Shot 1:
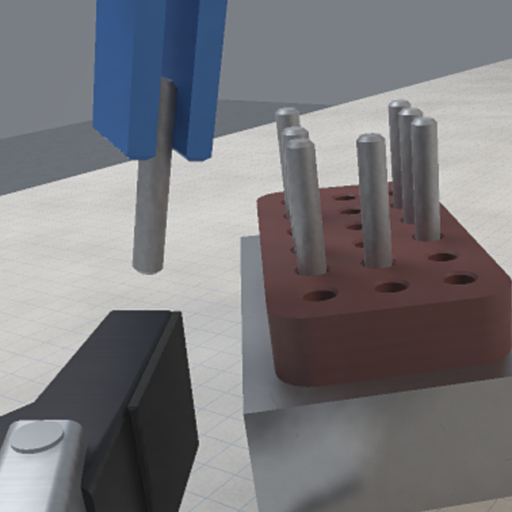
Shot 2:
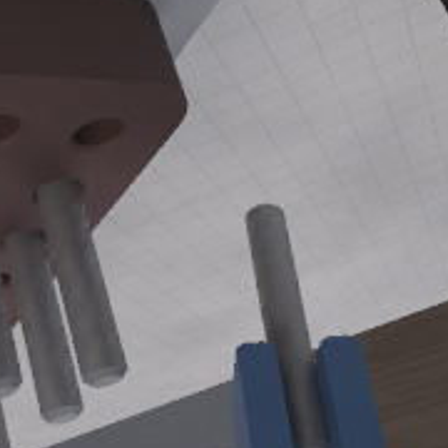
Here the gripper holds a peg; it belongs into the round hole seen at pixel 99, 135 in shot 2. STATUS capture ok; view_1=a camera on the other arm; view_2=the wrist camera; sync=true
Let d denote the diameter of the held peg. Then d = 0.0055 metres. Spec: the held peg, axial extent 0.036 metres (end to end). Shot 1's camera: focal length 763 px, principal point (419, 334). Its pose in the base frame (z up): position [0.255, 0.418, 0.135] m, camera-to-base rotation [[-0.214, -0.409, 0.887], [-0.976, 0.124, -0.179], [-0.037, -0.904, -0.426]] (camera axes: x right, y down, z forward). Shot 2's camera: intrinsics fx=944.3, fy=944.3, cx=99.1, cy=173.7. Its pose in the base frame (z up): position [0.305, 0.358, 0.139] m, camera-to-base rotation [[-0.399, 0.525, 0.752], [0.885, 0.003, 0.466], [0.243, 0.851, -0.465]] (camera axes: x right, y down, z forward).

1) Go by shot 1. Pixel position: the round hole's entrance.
(319, 293)

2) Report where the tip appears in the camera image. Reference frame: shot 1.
(147, 270)

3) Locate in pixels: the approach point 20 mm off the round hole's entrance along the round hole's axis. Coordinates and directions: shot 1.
(308, 186)

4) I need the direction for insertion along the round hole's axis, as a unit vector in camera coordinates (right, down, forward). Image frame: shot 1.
[0.04, 0.90, 0.43]

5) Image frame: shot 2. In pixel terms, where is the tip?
(263, 211)

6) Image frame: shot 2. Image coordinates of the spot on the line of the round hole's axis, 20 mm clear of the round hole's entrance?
(144, 290)

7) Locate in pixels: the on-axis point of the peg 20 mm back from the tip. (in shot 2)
(287, 337)

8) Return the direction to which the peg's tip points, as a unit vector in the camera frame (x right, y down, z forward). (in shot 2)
[-0.05, -0.79, 0.61]

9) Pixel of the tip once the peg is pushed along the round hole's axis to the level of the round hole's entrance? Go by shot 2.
(255, 189)

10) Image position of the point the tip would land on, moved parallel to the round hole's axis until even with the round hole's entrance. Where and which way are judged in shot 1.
(150, 288)

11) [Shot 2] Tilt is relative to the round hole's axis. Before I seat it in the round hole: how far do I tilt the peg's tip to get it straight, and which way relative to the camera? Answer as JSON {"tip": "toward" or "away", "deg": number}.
{"tip": "toward", "deg": 11.7}

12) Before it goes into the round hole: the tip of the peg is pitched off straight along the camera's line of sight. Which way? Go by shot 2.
Away from the lens

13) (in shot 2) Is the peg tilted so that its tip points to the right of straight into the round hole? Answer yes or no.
yes

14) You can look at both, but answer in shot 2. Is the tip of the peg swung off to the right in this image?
Yes.

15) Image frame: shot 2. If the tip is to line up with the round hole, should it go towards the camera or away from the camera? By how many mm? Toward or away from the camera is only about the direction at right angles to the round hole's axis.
28.9 mm towards

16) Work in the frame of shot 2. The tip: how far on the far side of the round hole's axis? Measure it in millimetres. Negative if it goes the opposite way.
28.9

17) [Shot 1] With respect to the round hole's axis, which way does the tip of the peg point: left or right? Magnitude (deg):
13.8 degrees left
